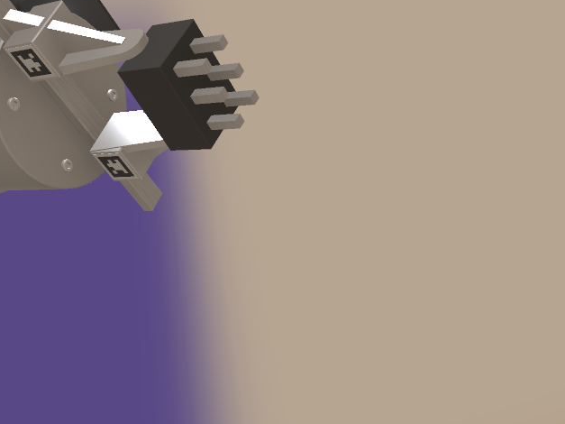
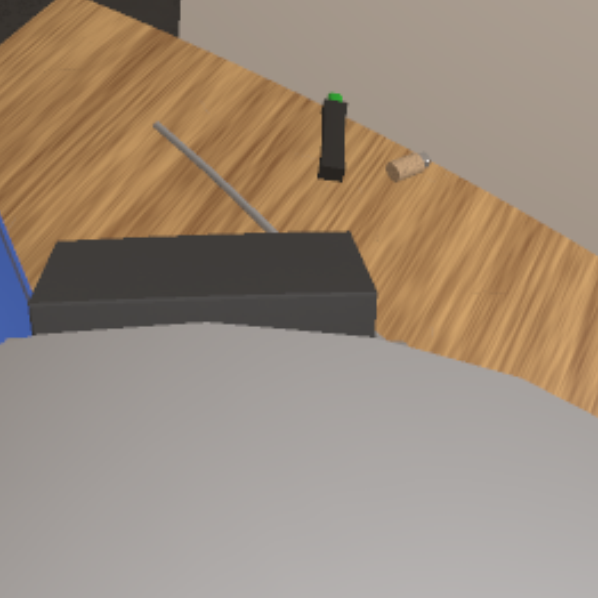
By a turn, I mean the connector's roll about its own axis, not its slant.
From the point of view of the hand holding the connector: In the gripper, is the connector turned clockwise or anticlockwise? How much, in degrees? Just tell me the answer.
anticlockwise, 3°
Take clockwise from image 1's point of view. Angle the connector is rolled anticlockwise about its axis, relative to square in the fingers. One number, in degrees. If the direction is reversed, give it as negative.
-3
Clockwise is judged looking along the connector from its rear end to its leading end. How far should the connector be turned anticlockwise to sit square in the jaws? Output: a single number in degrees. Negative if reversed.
-3
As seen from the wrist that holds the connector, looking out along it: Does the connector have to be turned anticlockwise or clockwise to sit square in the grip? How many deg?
clockwise, 3°
